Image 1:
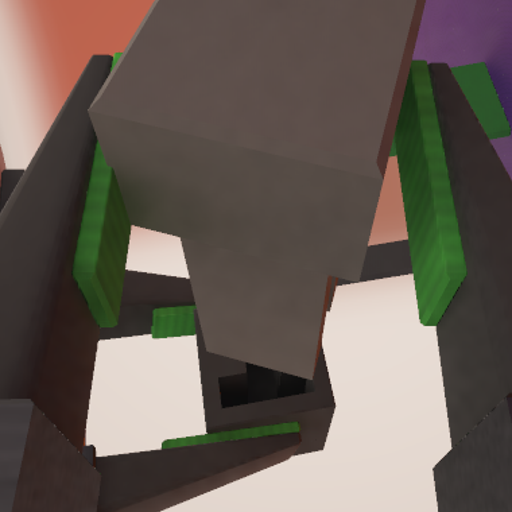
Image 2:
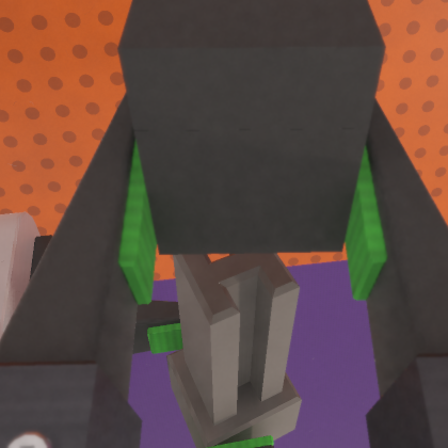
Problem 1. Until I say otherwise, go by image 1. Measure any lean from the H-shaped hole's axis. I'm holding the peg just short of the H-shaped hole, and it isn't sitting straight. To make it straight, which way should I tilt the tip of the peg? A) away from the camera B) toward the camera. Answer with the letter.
B
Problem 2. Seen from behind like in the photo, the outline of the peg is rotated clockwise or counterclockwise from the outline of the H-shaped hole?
clockwise
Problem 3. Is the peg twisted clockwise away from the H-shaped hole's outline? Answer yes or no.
Yes
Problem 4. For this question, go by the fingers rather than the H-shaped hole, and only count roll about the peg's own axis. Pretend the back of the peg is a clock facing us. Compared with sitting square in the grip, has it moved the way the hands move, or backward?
It has moved the way the hands move, 16°.
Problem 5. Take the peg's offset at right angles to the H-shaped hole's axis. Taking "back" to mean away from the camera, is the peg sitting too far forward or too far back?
too far forward
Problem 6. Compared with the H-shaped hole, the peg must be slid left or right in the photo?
Left
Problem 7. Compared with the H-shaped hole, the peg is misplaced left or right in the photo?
Right
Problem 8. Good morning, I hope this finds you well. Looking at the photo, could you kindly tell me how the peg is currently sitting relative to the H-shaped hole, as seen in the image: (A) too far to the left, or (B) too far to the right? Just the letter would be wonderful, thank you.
B
